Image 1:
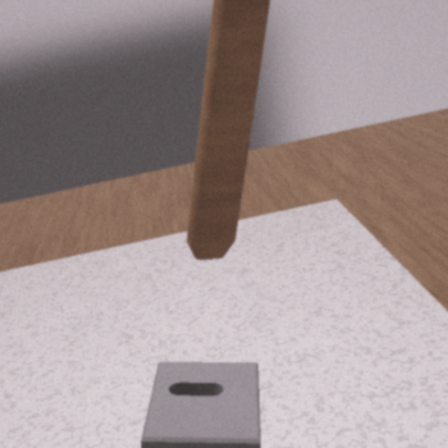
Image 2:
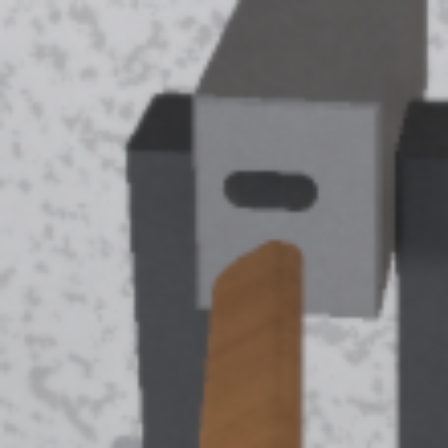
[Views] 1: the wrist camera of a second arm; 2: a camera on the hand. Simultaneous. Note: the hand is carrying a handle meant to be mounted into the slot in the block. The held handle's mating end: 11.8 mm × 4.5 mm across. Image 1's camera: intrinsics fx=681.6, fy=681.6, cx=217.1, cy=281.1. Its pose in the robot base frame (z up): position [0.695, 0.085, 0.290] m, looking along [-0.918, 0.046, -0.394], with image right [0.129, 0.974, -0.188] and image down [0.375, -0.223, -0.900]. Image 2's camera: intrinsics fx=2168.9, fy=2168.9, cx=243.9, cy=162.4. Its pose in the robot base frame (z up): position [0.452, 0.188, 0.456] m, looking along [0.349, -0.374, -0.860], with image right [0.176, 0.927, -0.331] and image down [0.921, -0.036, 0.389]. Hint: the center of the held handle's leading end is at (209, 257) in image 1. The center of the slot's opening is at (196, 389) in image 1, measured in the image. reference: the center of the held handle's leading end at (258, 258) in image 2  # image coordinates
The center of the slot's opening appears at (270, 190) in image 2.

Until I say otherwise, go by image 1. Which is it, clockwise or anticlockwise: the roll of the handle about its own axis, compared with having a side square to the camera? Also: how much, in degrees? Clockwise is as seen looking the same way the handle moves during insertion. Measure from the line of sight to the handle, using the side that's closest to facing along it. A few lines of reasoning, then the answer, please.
Across its leading end, its midline runs from (195, 258) to (222, 255)
Square to the camera, that would run from (193, 255) to (224, 259)
So it's rolled about 31° anticlockwise
Final answer: anticlockwise, 31°

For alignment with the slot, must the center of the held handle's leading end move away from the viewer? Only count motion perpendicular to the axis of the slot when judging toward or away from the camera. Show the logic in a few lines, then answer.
Image 1: leading end at (209, 257), slot at (196, 389)
Image 2: leading end at (258, 258), slot at (270, 190)
Let g be the gap along the axis, d the offset away from image 1's camera, and s the offset to the right in image 1
s ≈ 3.6 mm
In image 1 it looks 28.8 mm out along the axis: 0.84 g + 0.55 d - 0.01 s = 28.8
In image 2 it looks 8.2 mm out along the axis: 0.44 g - 0.83 d - 0.34 s = 8.2
Solving: g = 31.0 mm, d = 5.1 mm
Final answer: no

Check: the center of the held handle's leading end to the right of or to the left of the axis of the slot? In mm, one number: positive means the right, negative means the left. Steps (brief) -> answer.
Leading end at (209, 257), slot at (196, 389)
Gap along the axis ≈ 31.1 mm
Pushed straight in, it lands at (210, 376)
Its miss has a component of 15.1 px to the right
Scale that way ≈ 4.22 px/mm
Offset = 15.1 / 4.22 = 3.6 mm
Final answer: 3.6

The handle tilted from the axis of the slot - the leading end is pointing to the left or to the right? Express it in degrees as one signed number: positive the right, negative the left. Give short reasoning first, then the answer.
Leading end at (209, 257)
30 mm back along its center line: (226, 122)
If it were straight, that would be at (206, 120)
The difference has a component of 19.5 px to the right
At about 4.9 px/mm, that's 19.5 / 4.9 = 4.0 mm
Its tail end leans asin(4.0 / 30) = 8° that way, so its leading end points to the left
Final answer: -8

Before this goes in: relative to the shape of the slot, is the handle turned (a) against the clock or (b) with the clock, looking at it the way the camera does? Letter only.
a

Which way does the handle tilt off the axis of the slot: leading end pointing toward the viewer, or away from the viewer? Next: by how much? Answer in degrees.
0°
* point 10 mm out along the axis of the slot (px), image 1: (195, 351)
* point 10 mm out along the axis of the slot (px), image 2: (259, 222)
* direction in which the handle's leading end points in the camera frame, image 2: [0.03, -0.40, 0.91]
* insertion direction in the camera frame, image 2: [0.16, -0.41, 0.90]
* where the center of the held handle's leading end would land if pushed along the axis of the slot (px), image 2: (293, 155)
